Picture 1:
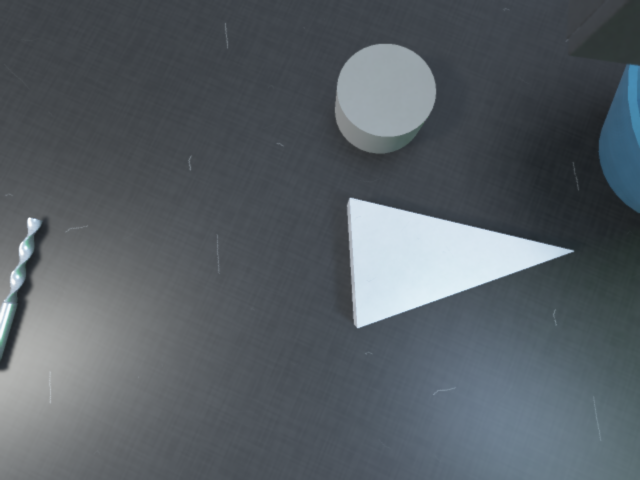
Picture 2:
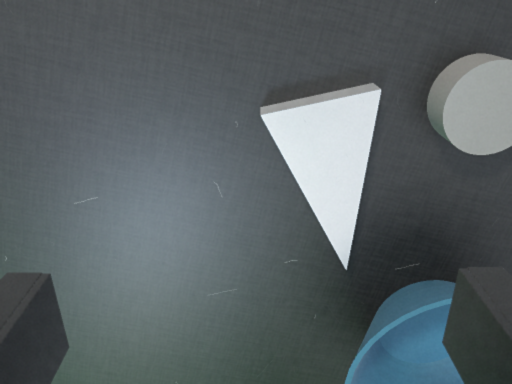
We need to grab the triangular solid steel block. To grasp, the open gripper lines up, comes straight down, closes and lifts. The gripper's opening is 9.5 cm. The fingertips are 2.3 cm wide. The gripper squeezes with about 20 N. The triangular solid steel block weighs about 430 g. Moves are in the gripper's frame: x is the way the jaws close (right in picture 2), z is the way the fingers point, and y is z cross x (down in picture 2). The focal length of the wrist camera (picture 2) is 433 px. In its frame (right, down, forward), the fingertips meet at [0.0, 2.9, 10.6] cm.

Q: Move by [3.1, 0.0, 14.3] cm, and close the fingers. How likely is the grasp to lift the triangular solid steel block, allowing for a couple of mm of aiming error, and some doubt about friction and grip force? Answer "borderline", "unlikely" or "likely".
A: likely

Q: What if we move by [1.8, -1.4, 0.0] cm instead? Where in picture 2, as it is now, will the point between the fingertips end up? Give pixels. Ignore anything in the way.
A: [334, 260]

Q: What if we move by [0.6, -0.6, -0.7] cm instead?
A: [281, 307]

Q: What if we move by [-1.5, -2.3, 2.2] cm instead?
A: [198, 187]

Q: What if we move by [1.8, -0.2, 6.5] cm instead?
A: [300, 188]
